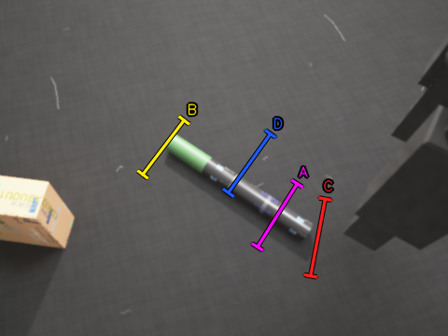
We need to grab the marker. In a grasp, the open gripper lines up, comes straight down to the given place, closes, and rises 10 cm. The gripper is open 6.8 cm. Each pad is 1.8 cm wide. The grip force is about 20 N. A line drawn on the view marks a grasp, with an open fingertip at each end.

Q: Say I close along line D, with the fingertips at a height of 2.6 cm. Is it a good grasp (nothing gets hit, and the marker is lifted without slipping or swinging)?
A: No.
